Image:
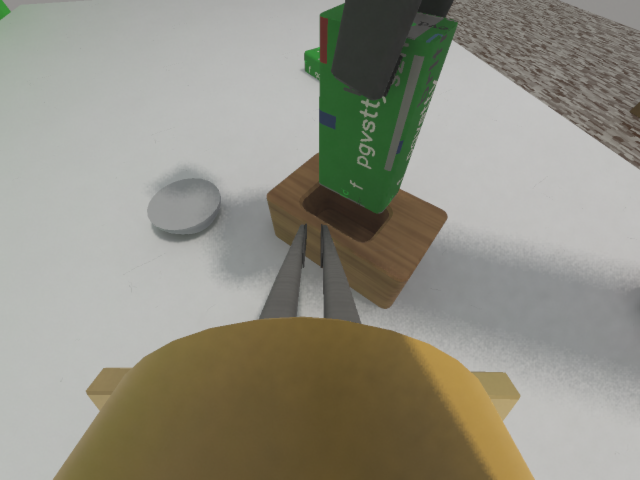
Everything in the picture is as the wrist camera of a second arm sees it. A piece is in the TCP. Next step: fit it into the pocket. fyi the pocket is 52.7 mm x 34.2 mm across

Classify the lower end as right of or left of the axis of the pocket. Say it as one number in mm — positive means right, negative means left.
6.2
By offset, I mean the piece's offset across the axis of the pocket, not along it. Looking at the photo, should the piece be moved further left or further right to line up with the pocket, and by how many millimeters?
Further left, 6.2 mm
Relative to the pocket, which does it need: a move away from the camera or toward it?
toward
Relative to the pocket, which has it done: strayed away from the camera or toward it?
away
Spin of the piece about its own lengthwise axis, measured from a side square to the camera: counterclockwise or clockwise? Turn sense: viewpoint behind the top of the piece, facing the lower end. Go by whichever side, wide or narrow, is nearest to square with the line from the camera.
Clockwise
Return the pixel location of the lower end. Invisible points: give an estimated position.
(358, 186)
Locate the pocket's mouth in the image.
(345, 206)
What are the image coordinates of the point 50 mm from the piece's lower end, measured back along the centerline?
(372, 105)
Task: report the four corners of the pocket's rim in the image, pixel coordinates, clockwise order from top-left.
(297, 203), (328, 175), (393, 209), (365, 244)
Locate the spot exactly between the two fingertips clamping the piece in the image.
(379, 69)
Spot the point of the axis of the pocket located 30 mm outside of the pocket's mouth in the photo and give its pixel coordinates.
(349, 170)
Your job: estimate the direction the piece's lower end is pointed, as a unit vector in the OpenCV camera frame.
[-0.01, 0.57, 0.82]
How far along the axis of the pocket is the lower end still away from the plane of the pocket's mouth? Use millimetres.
13.5 mm
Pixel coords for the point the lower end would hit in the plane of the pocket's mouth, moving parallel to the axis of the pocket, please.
(355, 201)
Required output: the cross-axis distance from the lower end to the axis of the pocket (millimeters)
8.4 mm
